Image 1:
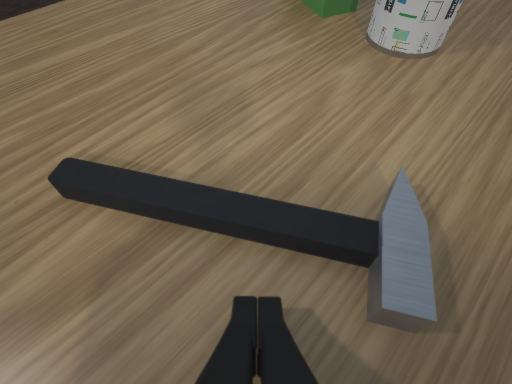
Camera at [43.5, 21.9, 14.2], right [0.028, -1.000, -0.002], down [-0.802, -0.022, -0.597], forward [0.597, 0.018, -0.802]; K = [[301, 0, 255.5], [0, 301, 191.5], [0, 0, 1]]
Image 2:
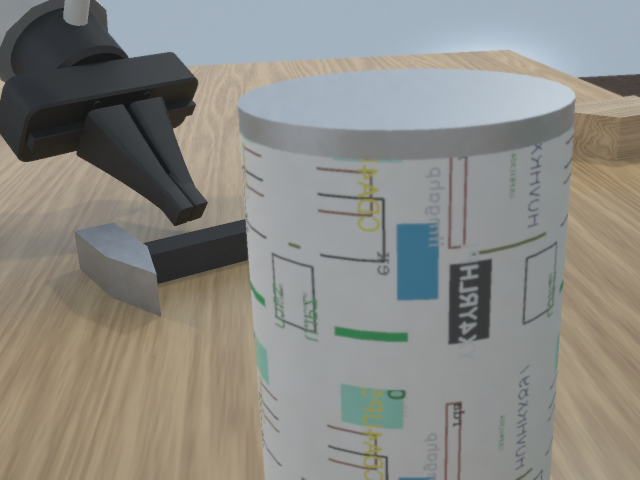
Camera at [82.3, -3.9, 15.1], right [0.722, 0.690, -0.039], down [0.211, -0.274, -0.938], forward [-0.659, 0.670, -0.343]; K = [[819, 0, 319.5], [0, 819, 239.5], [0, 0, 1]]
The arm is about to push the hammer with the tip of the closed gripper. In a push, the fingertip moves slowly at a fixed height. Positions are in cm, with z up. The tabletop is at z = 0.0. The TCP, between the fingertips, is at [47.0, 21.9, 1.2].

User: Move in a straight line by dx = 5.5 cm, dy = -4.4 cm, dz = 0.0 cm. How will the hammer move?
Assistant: It slides, and turns clockwise by about 45° (seen from above).

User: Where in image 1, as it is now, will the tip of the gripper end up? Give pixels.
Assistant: [344, 202]
